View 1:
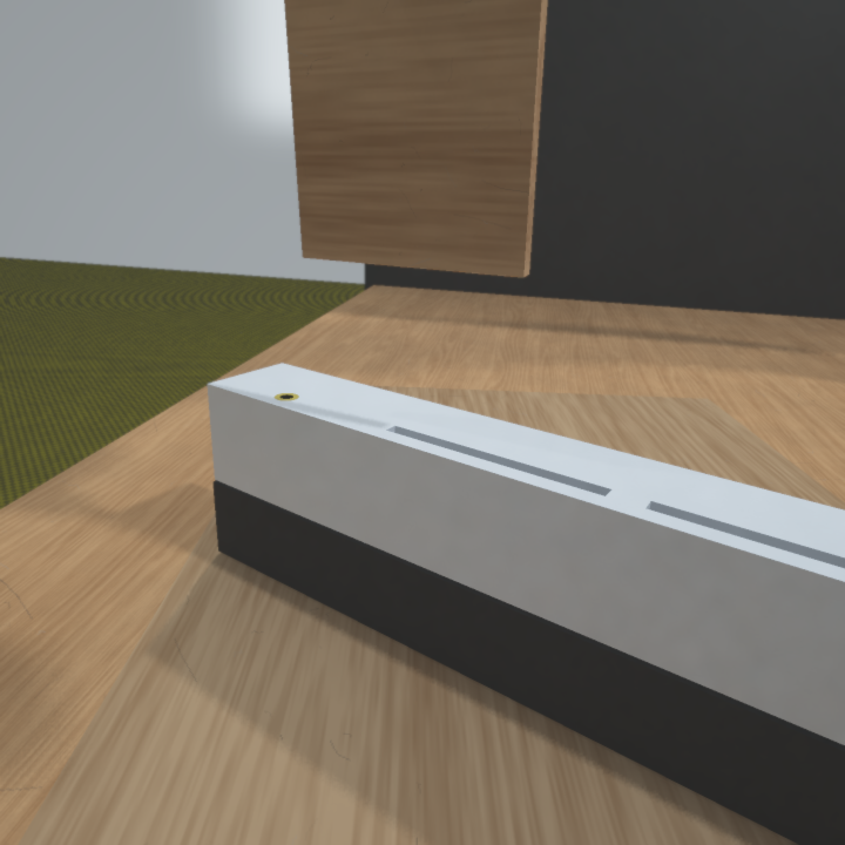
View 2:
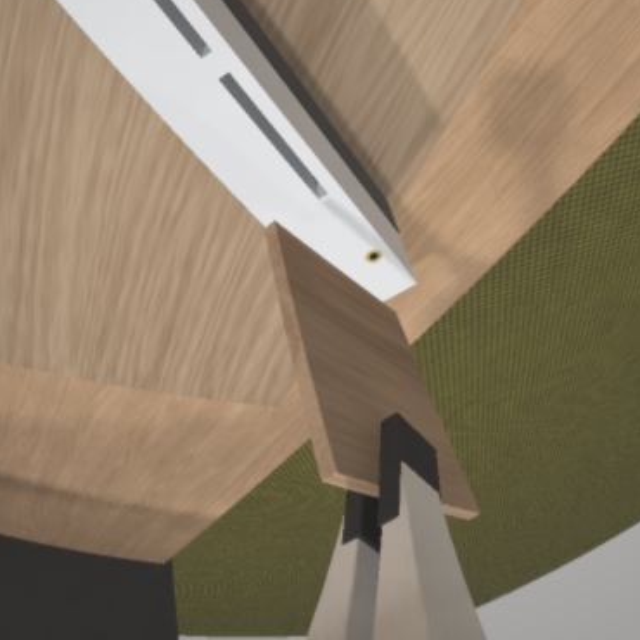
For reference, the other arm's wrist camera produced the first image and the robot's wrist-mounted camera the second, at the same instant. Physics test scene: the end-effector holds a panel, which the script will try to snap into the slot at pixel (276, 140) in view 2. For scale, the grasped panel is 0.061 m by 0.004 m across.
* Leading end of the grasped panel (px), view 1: (408, 265)
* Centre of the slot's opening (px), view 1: (489, 457)
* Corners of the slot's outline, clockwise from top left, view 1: (385, 430), (395, 425), (612, 489), (605, 496)
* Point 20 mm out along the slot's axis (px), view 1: (495, 380)
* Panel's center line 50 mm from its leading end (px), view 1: (406, 31)
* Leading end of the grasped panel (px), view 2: (336, 274)
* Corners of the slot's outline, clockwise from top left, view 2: (218, 79), (229, 71), (328, 193), (318, 199)
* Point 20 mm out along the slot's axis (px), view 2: (281, 173)
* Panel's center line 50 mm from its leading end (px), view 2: (380, 405)
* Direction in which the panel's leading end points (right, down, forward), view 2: [-0.30, -0.61, 0.73]
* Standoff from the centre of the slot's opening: 4.4 cm
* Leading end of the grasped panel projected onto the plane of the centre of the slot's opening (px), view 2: (317, 190)
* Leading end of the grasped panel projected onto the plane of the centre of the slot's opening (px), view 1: (402, 430)
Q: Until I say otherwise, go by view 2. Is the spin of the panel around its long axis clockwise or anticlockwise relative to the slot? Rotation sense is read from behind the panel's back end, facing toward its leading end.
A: Anticlockwise
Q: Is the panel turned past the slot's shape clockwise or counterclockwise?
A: counterclockwise
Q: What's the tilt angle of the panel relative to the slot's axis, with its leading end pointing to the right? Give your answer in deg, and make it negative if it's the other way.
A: -3
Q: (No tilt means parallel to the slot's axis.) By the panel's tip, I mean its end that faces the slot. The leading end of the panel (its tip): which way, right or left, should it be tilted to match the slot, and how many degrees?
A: Right, 3°
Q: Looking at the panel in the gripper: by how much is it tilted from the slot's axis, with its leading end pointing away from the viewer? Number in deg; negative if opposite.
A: 1
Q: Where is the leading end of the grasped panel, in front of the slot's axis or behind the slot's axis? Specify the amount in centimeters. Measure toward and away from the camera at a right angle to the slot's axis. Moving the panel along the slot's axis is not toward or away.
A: Behind, 2.5 cm
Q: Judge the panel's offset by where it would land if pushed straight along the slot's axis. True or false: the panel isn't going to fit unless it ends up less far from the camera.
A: True
